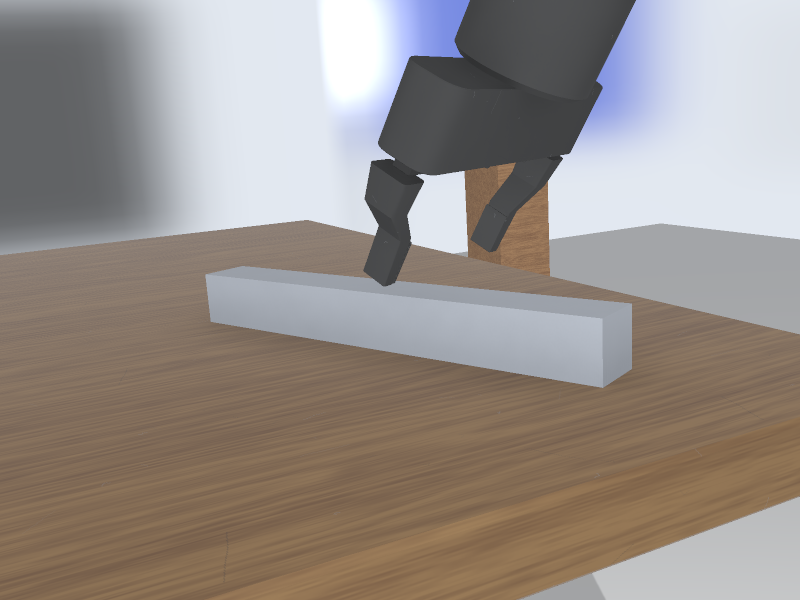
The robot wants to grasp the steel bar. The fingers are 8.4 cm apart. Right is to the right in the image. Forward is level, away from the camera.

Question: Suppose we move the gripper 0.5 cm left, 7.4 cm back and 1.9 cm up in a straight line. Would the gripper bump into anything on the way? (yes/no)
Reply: no
